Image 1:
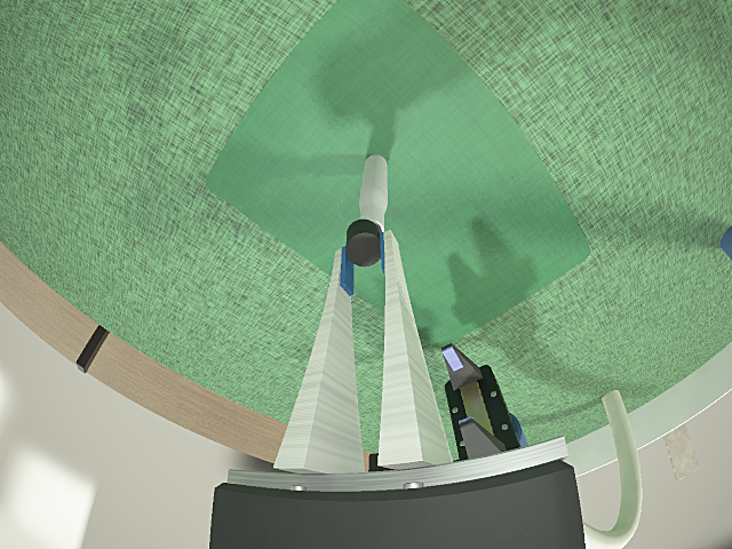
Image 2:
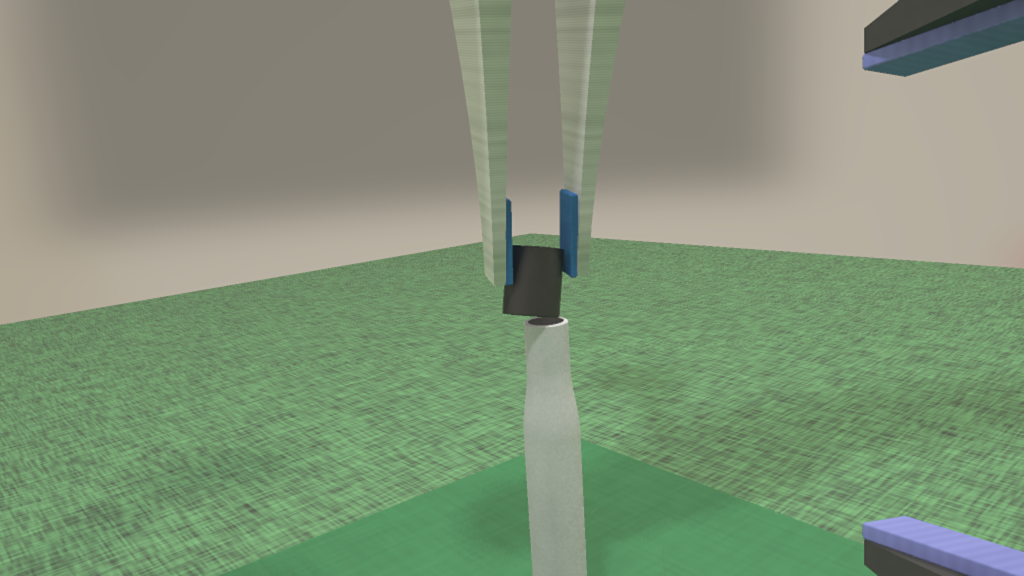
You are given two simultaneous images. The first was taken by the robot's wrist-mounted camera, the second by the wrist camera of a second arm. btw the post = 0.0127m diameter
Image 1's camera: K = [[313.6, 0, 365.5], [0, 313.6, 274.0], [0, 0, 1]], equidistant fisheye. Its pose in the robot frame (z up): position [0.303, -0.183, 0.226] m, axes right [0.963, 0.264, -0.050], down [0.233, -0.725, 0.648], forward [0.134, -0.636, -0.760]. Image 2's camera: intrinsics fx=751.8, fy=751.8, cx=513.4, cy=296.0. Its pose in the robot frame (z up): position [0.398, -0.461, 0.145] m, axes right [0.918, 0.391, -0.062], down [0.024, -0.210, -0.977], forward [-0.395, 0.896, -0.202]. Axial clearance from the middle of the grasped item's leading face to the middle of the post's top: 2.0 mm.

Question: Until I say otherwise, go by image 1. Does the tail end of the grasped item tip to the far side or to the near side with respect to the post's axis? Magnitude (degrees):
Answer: near side, 12.7°
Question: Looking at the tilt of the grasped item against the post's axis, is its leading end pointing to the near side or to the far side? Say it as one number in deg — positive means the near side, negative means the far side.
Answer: -12.7
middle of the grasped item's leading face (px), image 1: [362, 234]
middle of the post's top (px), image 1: [371, 230]
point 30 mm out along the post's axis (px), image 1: [368, 269]
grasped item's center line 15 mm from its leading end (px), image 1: [364, 246]
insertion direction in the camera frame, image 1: [0.05, -0.65, 0.76]
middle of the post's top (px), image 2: [545, 321]
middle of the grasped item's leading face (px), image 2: [530, 315]
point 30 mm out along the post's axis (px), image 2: [540, 216]
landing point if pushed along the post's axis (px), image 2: [531, 322]
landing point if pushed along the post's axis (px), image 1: [363, 232]
